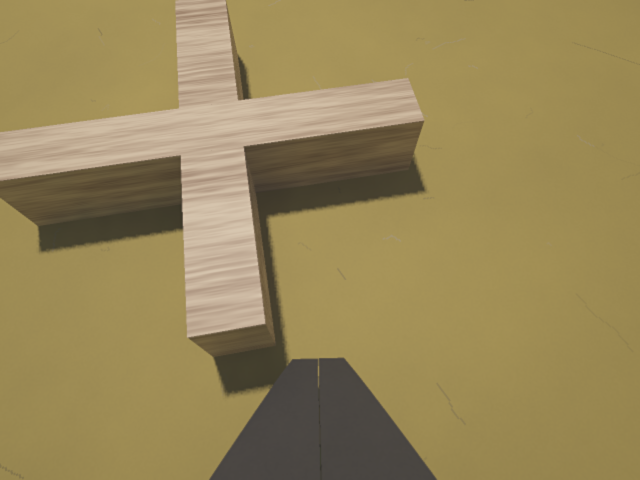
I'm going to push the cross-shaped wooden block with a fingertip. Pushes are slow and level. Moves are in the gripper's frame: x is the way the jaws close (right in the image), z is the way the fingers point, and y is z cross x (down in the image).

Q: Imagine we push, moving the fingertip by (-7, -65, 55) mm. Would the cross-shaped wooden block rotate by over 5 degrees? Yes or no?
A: Yes

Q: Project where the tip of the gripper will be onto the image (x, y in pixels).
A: (294, 127)

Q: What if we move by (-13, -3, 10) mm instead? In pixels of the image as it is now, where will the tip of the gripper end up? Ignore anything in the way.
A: (273, 342)

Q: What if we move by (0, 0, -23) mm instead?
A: (319, 426)

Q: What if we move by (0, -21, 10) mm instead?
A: (316, 283)
